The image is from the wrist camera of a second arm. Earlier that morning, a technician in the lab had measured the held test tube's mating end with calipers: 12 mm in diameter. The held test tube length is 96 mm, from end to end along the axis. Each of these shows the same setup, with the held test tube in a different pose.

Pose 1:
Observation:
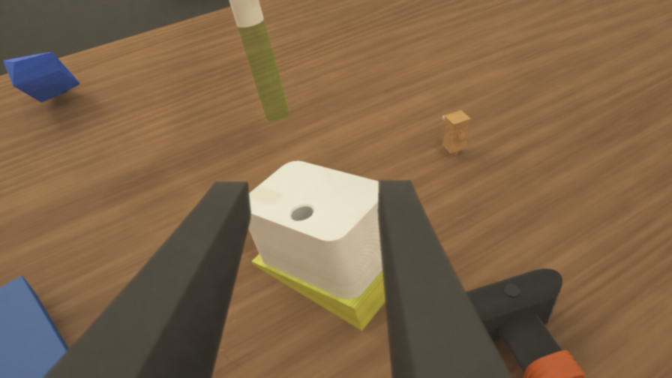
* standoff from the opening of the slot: 62 mm

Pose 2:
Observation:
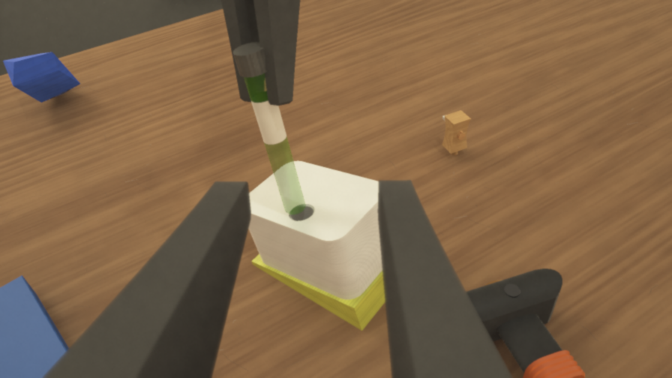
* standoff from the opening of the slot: 2 mm

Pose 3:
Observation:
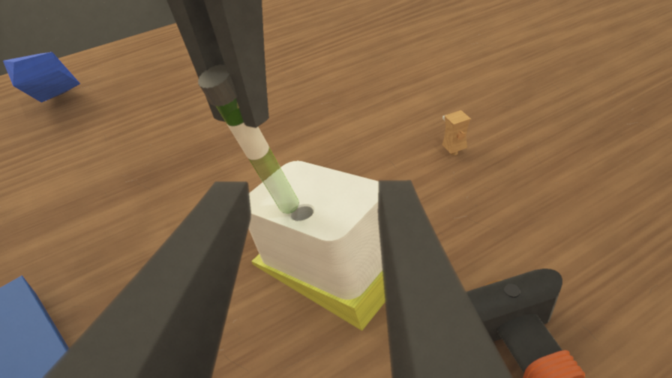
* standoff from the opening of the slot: 3 mm

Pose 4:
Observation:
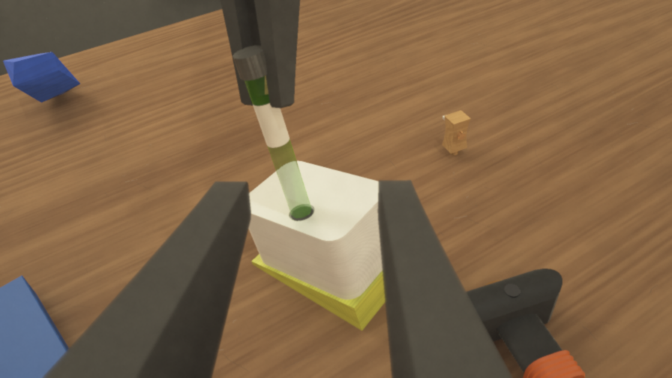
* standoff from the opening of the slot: 0 mm

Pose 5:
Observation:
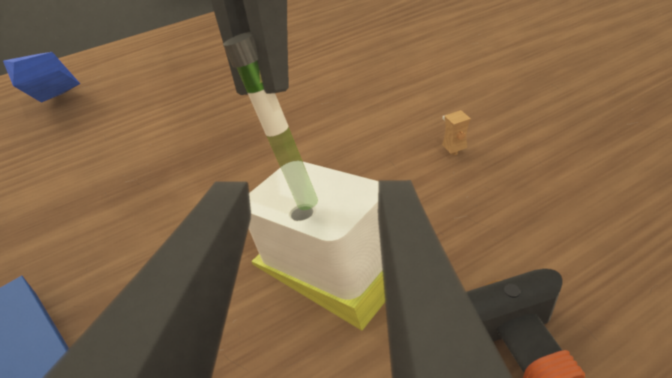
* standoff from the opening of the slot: 7 mm

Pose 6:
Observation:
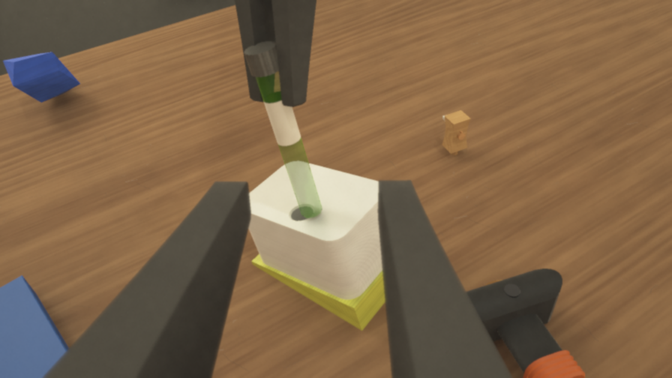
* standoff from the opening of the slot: 2 mm

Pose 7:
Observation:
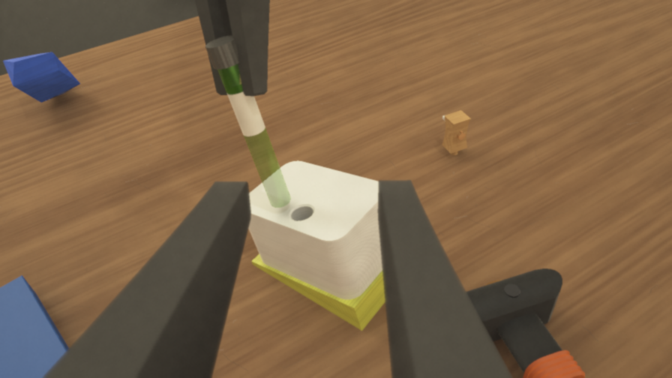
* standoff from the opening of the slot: 5 mm

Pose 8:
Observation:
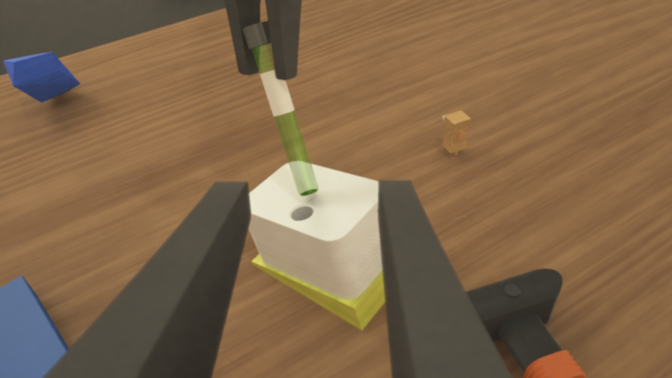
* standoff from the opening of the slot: 5 mm
